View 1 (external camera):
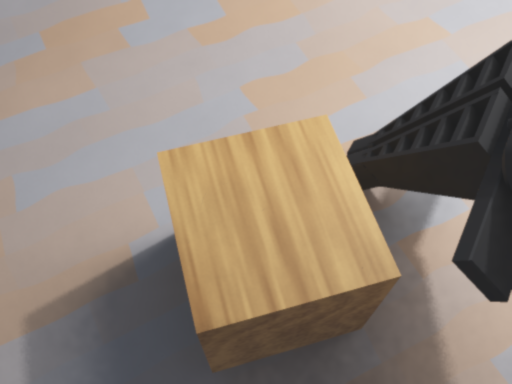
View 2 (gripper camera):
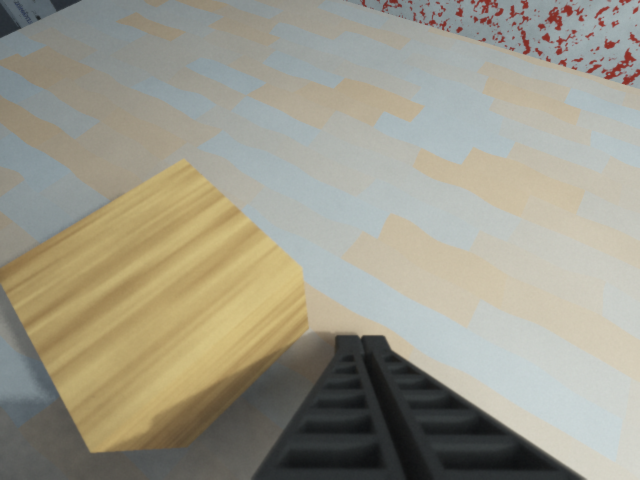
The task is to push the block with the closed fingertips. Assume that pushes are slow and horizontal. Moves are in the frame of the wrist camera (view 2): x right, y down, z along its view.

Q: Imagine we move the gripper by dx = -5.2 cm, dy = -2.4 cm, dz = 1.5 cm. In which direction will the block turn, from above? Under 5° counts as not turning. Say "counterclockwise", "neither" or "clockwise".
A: counterclockwise
